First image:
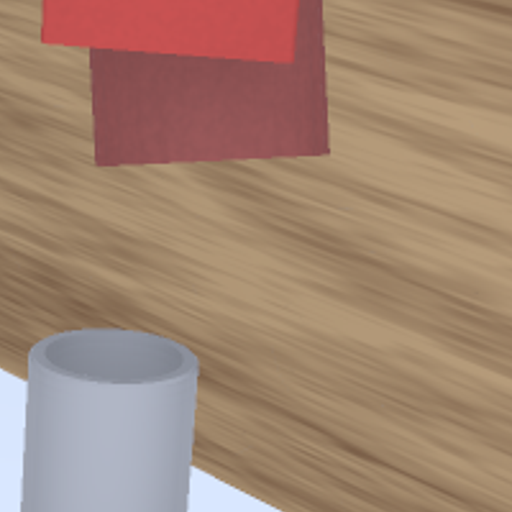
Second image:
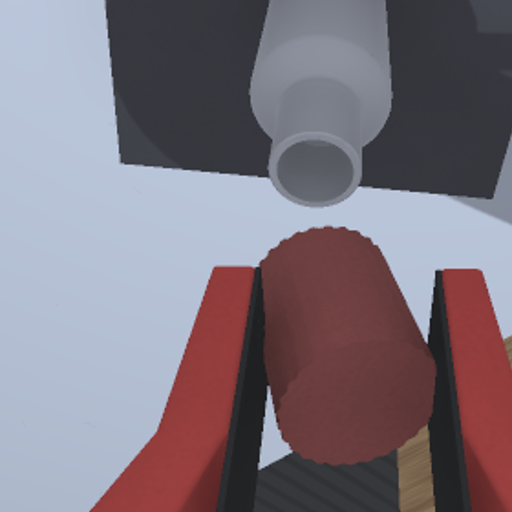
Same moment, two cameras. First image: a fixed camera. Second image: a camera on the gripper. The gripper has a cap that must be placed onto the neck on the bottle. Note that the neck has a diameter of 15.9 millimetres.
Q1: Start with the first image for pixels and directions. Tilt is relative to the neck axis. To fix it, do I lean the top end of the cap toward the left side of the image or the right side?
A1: Right side

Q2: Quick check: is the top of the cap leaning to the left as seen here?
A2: Yes.

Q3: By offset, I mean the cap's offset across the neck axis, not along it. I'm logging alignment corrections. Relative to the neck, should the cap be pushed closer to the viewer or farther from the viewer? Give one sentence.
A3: It should be pushed closer to the viewer.

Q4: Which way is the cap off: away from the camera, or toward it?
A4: away

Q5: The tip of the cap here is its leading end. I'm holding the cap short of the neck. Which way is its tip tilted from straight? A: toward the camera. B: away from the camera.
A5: A

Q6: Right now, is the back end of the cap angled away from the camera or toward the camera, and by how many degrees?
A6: Away from the camera, 14 degrees

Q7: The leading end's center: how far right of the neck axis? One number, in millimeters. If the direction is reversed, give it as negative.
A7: 7.9

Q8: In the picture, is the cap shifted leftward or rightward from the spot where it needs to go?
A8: It's shifted rightward.
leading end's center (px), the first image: (213, 160)
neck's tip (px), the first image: (114, 355)
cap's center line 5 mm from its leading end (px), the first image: (210, 106)
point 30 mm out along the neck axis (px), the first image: (134, 39)
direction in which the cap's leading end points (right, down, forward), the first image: [0.05, 1.00, 0.04]
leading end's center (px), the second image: (320, 284)
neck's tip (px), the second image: (315, 172)
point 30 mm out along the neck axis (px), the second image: (304, 300)
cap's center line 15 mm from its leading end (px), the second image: (342, 348)
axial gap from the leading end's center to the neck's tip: 19.0 mm
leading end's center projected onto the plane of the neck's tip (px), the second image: (325, 208)
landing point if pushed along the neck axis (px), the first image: (198, 355)

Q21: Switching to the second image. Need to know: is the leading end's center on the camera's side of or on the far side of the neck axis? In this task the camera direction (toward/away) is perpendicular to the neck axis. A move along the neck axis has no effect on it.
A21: far side

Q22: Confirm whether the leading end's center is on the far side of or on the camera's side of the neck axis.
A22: far side
